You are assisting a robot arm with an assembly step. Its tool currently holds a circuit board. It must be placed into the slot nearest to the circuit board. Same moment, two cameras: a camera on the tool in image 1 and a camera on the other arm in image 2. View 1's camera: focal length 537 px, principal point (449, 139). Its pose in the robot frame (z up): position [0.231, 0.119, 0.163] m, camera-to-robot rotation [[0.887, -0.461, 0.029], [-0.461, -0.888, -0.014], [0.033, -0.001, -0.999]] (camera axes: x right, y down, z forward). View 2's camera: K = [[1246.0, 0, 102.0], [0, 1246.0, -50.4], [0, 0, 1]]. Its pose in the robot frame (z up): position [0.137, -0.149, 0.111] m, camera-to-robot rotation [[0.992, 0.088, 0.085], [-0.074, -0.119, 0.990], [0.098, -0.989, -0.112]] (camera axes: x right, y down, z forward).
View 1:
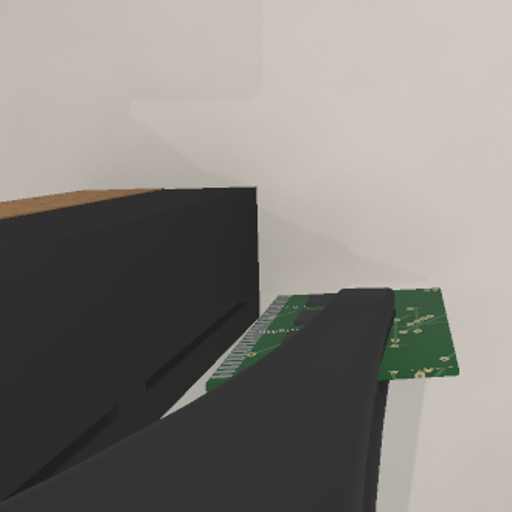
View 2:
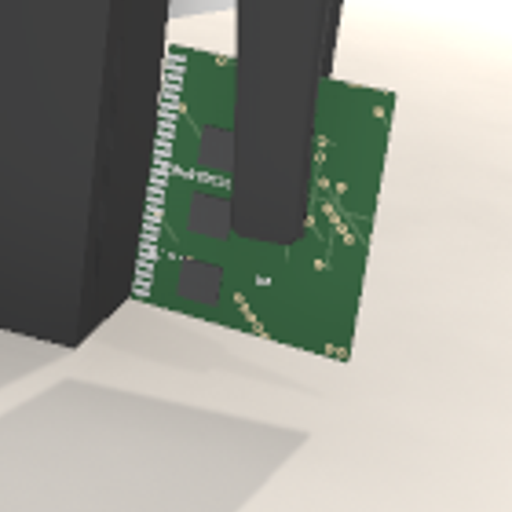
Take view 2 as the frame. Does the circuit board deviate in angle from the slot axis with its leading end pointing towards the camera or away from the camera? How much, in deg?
1° towards
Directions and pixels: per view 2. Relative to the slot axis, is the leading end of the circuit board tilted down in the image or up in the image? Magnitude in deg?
3° up
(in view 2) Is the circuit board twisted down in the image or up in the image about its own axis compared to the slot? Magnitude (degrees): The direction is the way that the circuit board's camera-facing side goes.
0°
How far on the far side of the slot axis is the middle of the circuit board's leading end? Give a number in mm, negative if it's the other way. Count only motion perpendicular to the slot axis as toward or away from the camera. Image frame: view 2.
-0.4
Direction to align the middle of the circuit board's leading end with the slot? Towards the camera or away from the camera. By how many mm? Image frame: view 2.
0.4 mm away
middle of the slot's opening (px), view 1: (209, 333)
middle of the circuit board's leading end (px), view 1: (249, 333)
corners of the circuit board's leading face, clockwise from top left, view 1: (276, 296), (276, 302), (206, 389), (206, 381)
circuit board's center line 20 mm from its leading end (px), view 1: (337, 328)
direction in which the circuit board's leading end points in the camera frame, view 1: [-1.00, 0.03, -0.08]
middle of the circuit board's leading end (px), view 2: (150, 172)
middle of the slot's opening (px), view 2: (106, 169)
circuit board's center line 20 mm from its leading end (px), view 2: (243, 196)
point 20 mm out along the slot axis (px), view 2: (198, 188)
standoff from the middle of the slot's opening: 9.6 mm
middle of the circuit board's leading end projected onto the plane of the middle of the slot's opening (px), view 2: (107, 163)
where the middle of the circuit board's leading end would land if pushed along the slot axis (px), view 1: (206, 334)
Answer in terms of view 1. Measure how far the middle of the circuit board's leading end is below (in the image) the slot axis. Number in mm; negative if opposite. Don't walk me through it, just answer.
0.4
